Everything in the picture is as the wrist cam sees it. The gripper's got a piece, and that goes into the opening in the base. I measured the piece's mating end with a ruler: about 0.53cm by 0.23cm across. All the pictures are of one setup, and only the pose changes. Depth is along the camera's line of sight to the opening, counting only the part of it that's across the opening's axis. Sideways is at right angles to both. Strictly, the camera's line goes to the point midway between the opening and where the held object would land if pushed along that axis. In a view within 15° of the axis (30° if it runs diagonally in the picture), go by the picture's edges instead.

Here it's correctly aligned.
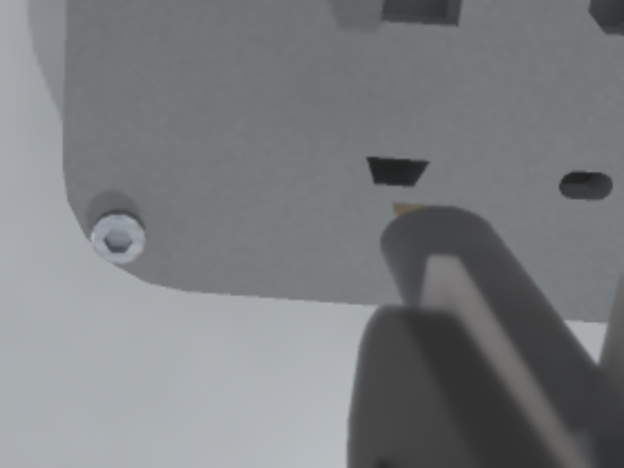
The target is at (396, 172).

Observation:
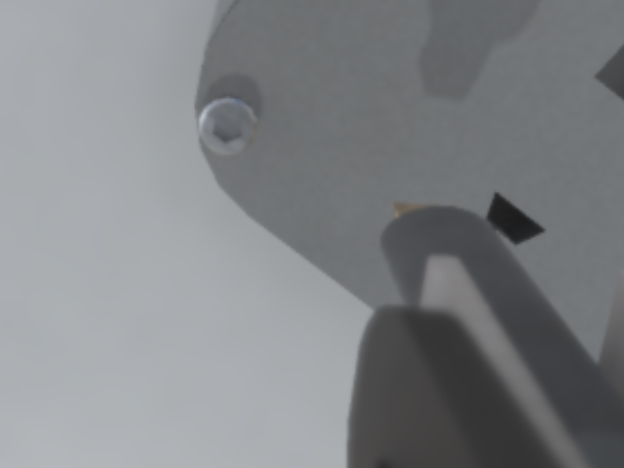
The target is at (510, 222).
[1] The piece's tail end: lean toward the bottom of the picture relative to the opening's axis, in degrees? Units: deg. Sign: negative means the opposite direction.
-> 5.0

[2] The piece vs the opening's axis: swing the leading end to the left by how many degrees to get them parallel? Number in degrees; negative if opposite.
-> -2.0

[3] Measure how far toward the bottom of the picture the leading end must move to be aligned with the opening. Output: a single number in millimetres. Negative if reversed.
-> 2.5
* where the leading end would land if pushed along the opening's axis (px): (406, 191)

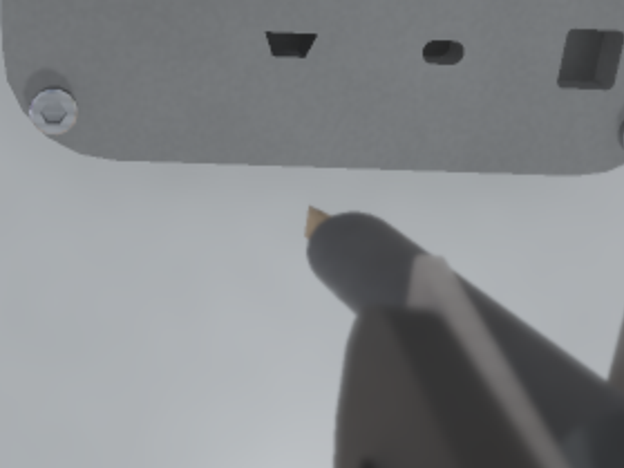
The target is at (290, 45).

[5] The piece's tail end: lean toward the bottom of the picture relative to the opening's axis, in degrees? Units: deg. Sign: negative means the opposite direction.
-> -1.4

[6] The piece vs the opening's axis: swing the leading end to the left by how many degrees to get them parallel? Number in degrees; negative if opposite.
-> -11.2

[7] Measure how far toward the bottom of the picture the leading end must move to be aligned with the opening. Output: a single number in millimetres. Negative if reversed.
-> -8.8
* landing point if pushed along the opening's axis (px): (259, 125)

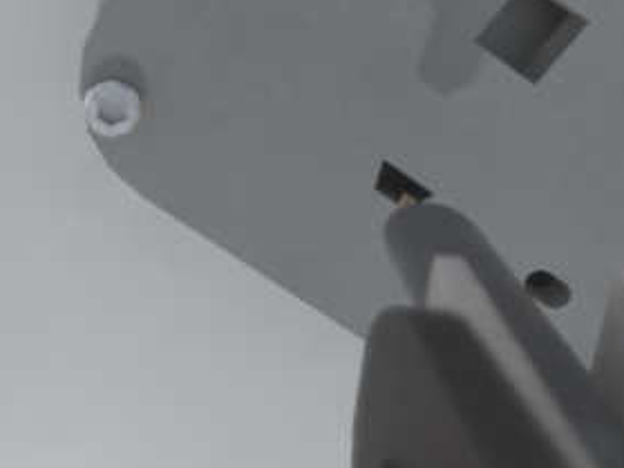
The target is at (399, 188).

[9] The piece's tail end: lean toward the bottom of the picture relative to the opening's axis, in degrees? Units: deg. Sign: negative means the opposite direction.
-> 0.1

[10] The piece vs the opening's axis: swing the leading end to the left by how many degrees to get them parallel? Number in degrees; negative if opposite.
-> 0.0

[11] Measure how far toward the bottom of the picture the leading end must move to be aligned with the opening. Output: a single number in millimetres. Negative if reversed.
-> 0.0
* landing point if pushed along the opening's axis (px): (399, 187)

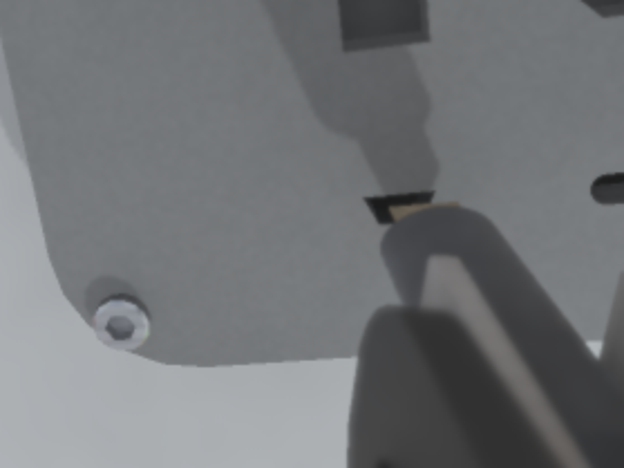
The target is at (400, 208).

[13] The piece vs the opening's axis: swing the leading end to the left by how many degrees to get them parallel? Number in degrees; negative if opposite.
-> -4.1
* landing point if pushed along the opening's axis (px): (419, 208)

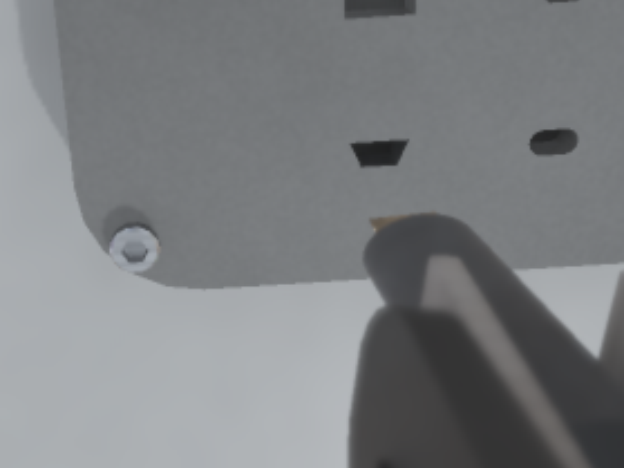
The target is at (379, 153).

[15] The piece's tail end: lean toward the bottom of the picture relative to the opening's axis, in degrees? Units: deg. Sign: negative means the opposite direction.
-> -2.6

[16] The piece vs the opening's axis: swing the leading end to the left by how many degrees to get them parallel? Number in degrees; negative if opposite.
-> -1.4

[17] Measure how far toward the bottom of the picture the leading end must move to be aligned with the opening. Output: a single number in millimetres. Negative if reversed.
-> -0.3
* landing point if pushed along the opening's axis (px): (357, 156)

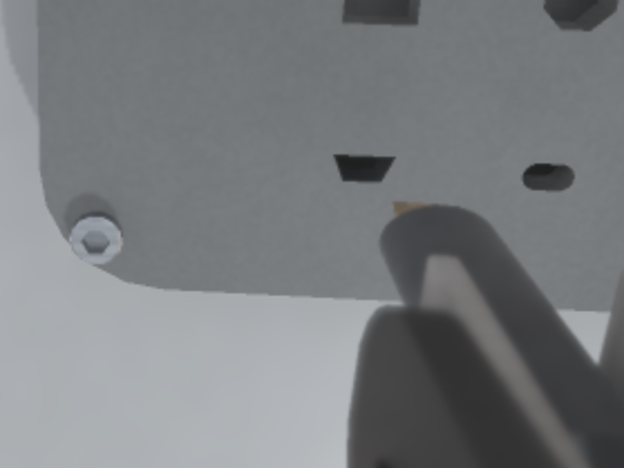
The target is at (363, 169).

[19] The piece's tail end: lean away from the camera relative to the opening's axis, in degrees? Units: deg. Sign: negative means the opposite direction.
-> 0.0

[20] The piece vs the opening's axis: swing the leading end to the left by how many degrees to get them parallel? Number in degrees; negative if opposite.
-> -0.2
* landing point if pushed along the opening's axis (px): (390, 162)

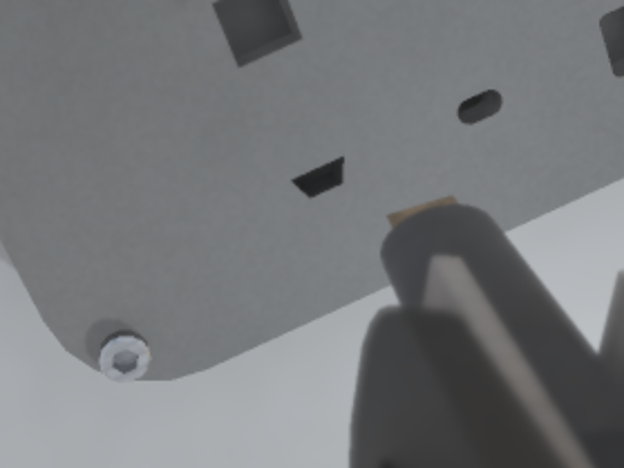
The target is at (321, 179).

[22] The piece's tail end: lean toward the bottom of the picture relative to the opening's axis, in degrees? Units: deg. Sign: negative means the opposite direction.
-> 3.7

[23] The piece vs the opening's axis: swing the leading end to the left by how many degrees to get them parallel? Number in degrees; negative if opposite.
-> 9.4

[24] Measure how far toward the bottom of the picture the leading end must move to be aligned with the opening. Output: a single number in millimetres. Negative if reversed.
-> 1.9
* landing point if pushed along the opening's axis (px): (356, 159)
